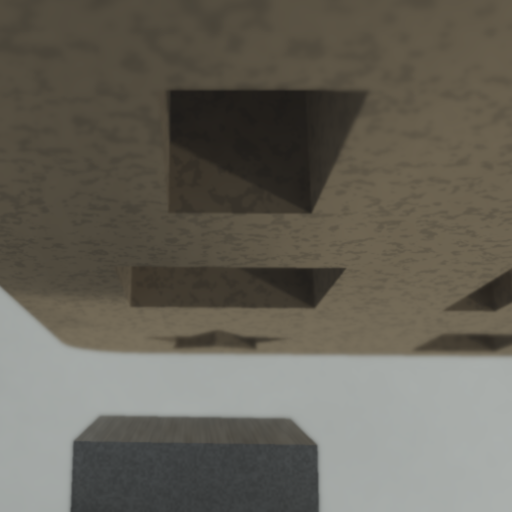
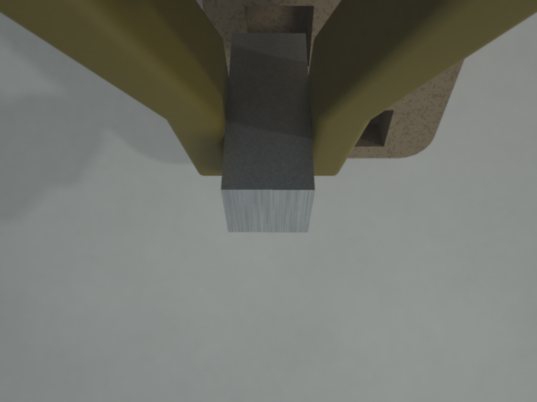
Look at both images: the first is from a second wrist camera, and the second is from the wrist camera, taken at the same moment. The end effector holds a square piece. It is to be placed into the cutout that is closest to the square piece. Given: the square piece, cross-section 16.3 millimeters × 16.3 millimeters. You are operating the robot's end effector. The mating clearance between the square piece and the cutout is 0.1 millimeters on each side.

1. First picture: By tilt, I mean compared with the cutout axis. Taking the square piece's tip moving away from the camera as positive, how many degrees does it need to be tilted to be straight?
9°

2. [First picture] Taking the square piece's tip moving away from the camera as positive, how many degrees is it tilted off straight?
-9°

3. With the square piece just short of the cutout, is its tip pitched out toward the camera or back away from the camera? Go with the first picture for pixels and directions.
Out toward the camera

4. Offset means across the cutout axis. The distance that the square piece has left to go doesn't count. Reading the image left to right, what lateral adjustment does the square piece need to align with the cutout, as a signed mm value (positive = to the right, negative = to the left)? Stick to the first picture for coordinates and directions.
+2.4 mm

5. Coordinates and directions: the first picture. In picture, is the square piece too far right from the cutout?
No

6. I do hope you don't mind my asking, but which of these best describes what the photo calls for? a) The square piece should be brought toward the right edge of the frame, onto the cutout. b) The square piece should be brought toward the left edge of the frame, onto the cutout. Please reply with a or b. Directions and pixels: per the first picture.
a
